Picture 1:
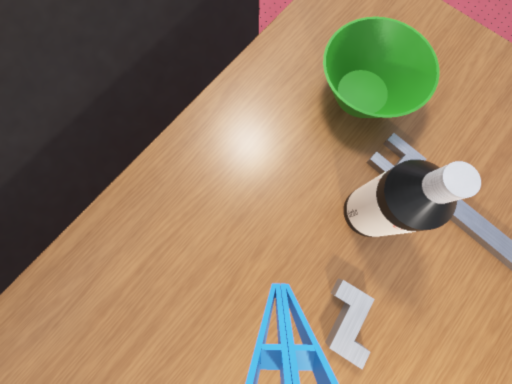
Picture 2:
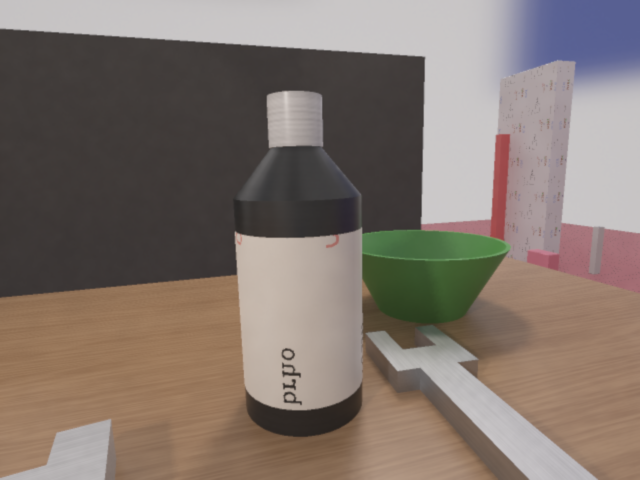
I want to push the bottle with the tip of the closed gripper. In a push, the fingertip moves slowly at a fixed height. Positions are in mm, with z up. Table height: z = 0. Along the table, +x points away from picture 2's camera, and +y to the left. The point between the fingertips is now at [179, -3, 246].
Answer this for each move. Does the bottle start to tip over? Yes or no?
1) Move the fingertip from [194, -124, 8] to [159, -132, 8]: No
